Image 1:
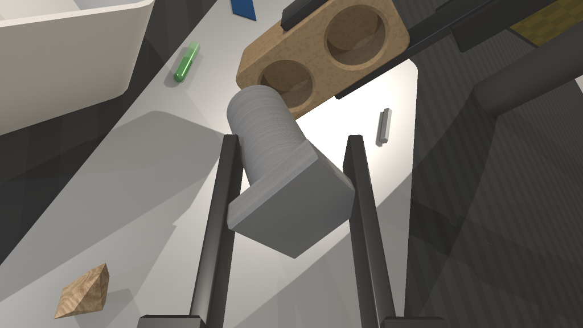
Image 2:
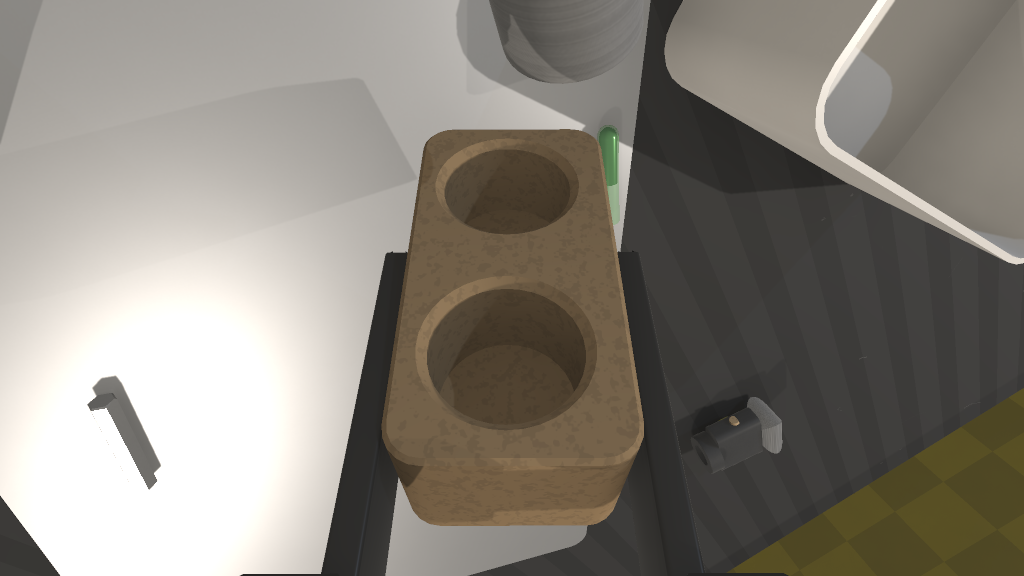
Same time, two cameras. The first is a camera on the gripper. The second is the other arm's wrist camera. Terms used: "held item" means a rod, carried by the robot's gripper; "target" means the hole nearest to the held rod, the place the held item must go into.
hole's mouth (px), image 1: (286, 88)
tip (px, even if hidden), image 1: (254, 109)
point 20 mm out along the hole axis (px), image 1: (285, 105)
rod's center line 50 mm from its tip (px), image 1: (284, 172)
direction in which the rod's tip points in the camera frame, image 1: [-0.32, -0.64, 0.70]
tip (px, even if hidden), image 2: (571, 35)
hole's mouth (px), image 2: (507, 182)
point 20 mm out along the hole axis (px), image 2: (506, 114)
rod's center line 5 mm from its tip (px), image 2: (569, 16)
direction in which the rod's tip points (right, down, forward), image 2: [0.21, 0.39, 0.90]
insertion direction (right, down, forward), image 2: [0.00, 0.63, 0.78]
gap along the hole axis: 33.6 mm
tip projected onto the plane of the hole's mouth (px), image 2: (561, 159)
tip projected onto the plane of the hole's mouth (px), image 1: (260, 79)
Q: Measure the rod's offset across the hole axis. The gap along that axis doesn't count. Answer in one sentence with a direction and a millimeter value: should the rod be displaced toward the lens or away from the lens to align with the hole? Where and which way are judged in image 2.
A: It should be displaced 9.7 mm toward the lens.
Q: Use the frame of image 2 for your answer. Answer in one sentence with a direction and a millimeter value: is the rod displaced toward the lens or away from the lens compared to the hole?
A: It is displaced 9.7 mm away from the lens.
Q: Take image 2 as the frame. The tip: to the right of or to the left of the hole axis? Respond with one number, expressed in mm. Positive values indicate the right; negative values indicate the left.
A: 13.8
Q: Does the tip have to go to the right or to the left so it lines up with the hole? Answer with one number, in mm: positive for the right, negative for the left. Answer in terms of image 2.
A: -13.8
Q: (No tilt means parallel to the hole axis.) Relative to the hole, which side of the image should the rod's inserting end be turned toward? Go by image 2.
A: Left
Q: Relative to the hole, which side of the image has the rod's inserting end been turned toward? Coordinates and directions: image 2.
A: Right
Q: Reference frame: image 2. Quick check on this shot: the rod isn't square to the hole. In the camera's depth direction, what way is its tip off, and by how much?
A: Away from the camera, 16°
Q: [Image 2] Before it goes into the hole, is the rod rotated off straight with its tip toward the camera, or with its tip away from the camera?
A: It's rotated with its tip away from the camera.
